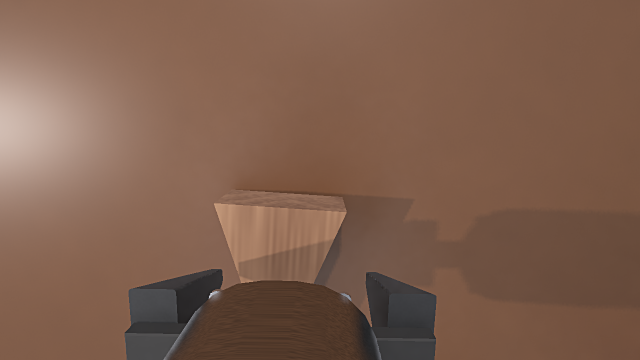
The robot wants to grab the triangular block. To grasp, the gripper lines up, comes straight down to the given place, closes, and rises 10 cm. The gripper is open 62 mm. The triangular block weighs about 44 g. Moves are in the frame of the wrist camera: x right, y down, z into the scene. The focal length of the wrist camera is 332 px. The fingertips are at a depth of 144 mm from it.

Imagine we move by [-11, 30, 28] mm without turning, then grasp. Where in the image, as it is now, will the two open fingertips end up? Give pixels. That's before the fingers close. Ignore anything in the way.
[217, 318] and [338, 320]

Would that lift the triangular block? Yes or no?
Yes

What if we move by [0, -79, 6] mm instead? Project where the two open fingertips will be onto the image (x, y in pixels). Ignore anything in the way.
[226, 96] and [363, 99]
